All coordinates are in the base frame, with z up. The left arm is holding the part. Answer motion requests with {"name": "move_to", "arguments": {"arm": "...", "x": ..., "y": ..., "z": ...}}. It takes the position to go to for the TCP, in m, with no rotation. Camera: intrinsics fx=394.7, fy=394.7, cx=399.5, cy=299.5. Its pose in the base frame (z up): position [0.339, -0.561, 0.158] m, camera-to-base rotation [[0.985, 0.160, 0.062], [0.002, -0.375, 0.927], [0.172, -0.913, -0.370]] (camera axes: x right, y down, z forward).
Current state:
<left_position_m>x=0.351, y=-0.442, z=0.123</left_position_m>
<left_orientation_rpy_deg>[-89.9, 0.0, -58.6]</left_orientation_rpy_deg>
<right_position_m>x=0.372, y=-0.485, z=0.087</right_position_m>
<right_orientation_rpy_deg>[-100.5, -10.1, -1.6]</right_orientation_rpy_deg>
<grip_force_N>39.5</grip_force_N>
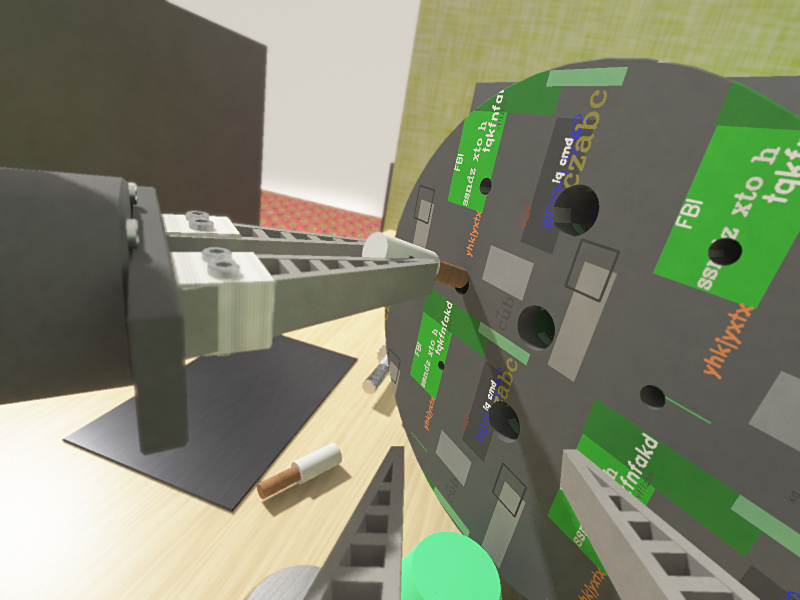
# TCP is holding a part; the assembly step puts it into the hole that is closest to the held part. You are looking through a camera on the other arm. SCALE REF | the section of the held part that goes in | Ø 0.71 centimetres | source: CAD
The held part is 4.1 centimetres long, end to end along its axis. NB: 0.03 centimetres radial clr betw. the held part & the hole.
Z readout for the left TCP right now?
0.123 m

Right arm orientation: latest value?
[-100.5, -10.1, -1.6]
